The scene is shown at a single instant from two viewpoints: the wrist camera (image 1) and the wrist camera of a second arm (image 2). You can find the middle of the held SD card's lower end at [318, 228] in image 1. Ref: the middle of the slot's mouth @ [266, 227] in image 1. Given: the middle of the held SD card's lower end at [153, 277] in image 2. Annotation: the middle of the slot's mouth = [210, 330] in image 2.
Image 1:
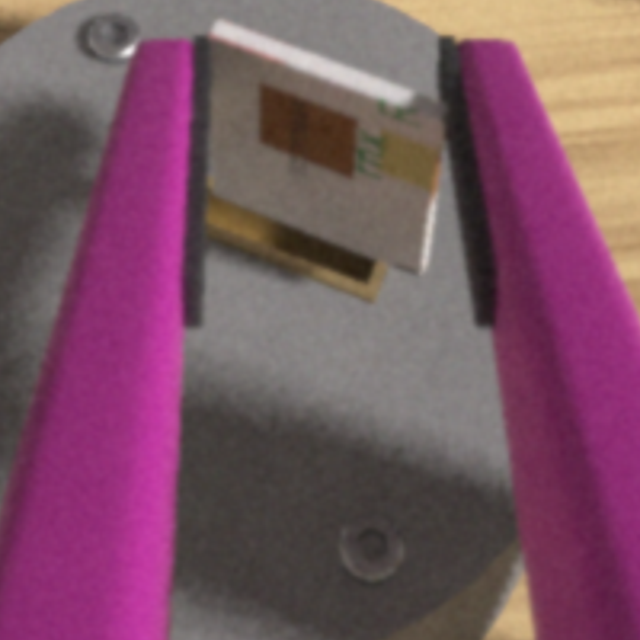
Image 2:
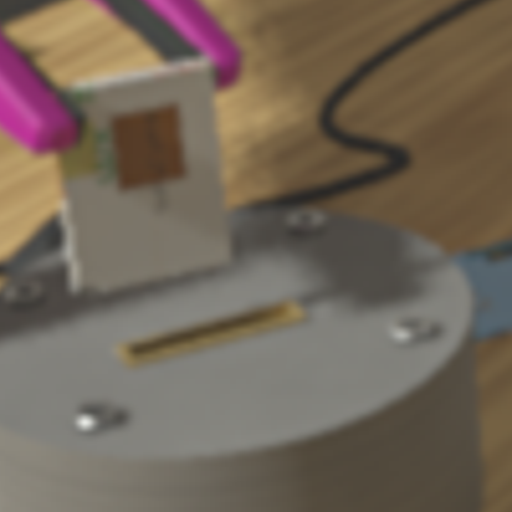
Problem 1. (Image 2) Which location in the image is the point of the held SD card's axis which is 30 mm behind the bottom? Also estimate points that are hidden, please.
[131, 88]
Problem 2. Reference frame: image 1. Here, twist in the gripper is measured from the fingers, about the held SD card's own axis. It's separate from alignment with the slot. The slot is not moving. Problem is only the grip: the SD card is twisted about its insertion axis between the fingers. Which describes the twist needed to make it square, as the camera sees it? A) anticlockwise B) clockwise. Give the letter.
A
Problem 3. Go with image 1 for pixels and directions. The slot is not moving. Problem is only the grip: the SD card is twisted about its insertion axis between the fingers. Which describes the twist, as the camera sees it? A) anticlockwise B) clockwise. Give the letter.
B
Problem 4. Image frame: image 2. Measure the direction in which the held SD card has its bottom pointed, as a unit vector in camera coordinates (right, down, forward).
[0.04, 0.90, 0.42]
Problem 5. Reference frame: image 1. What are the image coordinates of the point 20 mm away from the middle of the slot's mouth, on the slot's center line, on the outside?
[271, 136]
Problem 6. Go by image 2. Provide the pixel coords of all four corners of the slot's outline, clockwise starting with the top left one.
[125, 346], [285, 304], [294, 314], [132, 357]
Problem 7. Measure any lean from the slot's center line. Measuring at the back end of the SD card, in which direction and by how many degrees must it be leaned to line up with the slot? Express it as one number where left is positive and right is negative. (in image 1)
-2°
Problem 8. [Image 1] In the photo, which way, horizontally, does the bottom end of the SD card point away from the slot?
Right
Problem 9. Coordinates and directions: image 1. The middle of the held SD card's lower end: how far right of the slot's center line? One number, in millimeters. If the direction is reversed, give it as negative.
5.8
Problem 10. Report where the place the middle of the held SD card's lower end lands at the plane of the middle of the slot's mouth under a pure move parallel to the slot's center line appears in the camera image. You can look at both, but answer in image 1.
[314, 269]
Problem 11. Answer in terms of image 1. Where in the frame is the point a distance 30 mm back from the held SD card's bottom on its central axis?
[326, 79]
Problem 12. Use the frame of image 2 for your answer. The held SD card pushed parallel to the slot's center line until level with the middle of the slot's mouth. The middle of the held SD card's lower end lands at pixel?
[162, 334]
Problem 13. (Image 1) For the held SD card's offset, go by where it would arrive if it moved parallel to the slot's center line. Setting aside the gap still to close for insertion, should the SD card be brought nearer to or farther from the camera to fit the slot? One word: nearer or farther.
farther
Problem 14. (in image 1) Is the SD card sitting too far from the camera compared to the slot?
No
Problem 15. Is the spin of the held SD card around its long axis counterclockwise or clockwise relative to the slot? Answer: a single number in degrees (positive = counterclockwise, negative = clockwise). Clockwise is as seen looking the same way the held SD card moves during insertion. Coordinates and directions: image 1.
-1
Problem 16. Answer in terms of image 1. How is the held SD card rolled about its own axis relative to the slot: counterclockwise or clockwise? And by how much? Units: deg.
Clockwise, 1°
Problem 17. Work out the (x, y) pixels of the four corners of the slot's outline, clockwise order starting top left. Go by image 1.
[168, 171], [379, 253], [367, 285], [154, 201]
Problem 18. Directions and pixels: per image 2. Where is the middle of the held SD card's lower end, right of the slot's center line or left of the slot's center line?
Left
